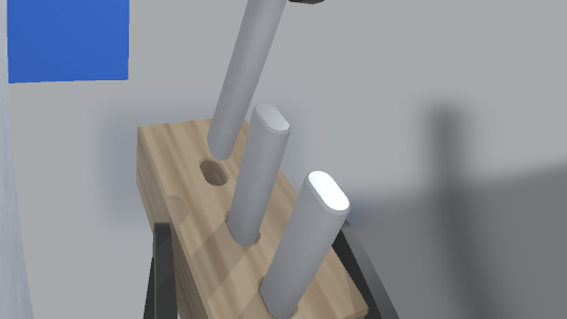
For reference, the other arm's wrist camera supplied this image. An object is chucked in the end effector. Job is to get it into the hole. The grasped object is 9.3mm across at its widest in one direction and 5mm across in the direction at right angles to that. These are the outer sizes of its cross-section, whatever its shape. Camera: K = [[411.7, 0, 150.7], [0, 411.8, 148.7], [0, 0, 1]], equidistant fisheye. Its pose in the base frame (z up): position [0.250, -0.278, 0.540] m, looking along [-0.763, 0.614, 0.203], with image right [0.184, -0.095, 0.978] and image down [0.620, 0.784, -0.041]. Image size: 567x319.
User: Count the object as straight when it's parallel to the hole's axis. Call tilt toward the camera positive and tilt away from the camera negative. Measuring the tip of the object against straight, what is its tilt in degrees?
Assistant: -6°
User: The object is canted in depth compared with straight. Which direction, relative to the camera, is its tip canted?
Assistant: Away from the camera
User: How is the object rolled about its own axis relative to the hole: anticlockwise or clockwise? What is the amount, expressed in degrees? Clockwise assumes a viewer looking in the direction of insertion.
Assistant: clockwise, 8 degrees
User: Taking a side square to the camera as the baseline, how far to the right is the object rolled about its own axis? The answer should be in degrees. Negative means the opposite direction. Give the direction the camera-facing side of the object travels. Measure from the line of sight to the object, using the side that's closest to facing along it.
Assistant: +26
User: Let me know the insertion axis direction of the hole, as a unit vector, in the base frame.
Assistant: [0.00, 1.00, 0.06]
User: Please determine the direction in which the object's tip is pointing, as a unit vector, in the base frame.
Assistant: [-0.14, 0.99, -0.01]
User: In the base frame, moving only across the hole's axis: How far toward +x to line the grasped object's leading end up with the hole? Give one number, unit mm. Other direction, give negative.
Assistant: +0.2
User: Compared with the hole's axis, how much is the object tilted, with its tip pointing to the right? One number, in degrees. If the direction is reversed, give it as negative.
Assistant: -7
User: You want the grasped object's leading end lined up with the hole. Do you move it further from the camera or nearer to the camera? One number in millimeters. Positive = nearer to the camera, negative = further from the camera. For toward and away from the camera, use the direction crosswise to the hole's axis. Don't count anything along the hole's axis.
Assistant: +0.3
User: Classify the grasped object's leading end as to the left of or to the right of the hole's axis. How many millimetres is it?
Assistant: right, 0.1 mm
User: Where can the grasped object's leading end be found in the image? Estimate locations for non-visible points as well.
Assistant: x=217, y=147
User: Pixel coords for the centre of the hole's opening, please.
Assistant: x=213, y=171
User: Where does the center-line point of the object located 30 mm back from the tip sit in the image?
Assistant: x=253, y=41
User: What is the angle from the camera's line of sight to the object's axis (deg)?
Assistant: 47 degrees
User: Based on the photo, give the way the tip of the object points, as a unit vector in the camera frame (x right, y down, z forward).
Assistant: [-0.13, 0.69, 0.71]
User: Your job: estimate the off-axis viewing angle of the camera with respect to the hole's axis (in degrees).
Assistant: 49 degrees
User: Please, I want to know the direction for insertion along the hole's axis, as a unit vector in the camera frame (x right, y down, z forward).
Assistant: [-0.04, 0.78, 0.62]
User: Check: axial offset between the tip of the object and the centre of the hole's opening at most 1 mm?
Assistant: no
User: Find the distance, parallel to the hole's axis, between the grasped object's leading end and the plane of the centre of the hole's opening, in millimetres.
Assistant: 7.4 mm
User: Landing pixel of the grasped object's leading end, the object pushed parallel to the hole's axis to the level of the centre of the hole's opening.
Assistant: x=213, y=170
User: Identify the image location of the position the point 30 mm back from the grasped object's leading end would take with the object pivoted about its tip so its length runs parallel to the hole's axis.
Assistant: x=236, y=31
